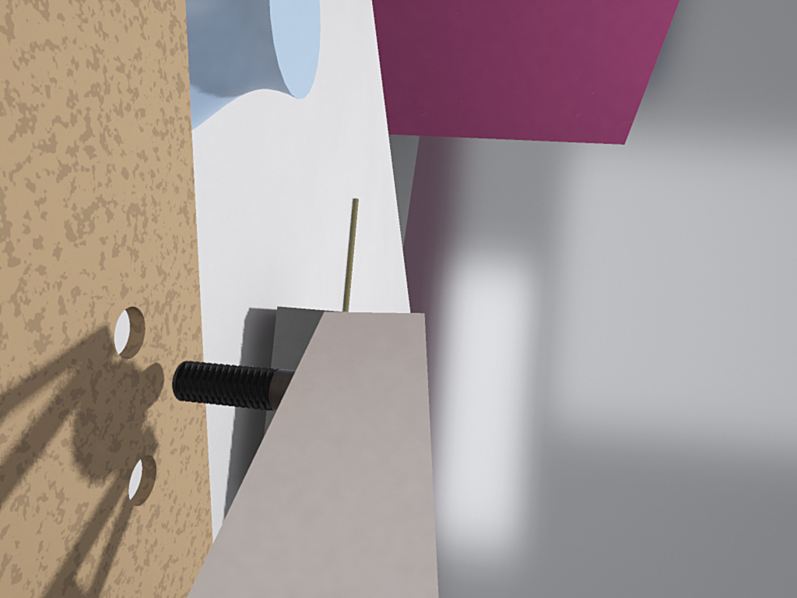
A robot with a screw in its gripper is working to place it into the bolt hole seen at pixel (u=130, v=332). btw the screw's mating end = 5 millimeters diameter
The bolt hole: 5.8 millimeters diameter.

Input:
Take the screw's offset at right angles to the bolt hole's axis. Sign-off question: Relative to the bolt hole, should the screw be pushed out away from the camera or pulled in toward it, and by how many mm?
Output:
In toward the camera, 7.1 mm
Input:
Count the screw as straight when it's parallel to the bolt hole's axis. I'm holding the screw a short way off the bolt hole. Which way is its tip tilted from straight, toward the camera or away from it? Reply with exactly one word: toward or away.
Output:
away
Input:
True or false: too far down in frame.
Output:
True
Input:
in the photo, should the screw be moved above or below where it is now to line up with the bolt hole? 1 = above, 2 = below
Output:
1
